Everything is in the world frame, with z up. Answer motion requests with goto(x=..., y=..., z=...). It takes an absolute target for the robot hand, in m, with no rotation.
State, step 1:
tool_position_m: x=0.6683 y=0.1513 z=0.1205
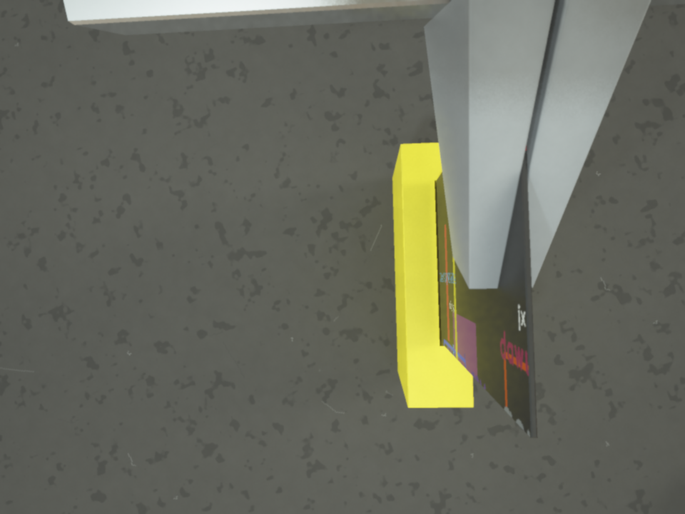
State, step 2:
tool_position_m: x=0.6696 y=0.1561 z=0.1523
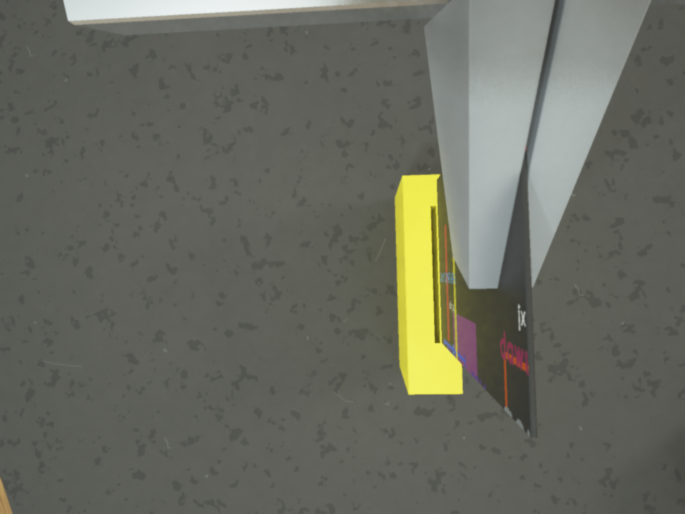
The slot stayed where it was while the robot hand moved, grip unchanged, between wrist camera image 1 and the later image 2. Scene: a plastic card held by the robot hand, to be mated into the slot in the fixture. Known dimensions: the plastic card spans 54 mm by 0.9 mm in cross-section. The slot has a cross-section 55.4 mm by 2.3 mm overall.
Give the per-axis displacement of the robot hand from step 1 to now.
x=0.0013 y=0.0048 z=0.0318

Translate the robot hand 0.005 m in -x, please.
goto(x=0.6646, y=0.1561, z=0.1523)
